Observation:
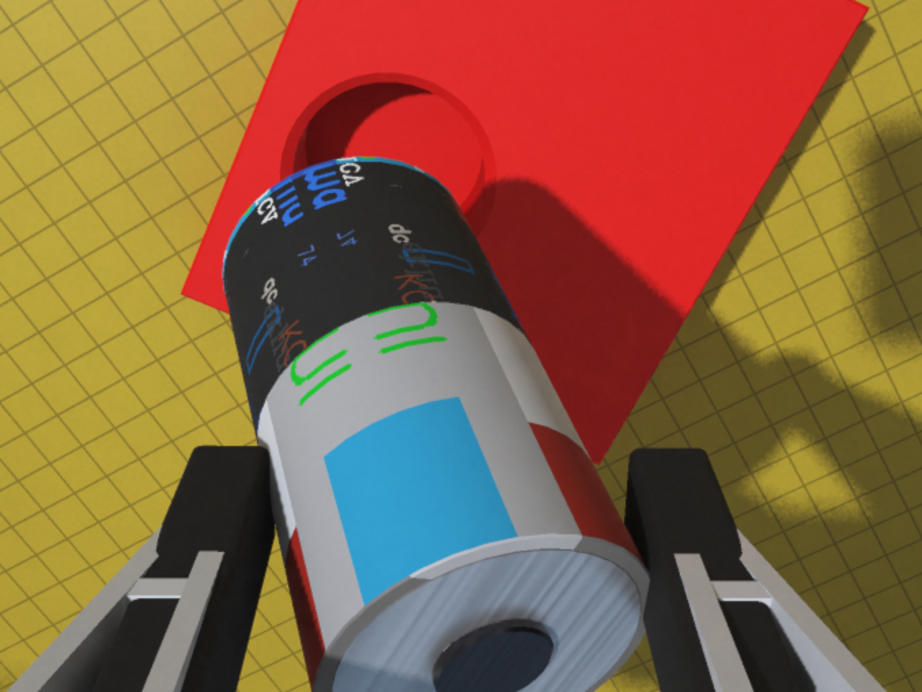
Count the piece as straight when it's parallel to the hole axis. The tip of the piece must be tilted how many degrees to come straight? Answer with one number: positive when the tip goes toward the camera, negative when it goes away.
-13.2°
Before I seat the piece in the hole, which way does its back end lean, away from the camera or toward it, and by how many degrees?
Away from the camera, by 13.2 degrees.
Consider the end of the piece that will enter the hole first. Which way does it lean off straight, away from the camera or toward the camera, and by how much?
Toward the camera, 13.2°
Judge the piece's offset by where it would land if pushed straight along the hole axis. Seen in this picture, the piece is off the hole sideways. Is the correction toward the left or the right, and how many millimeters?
Toward the right, 3 mm
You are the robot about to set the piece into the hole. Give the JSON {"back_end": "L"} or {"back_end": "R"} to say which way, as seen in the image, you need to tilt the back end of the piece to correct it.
{"back_end": "L"}
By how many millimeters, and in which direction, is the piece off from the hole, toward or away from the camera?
3 mm toward the camera
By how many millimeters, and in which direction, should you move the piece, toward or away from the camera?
3 mm away from the camera
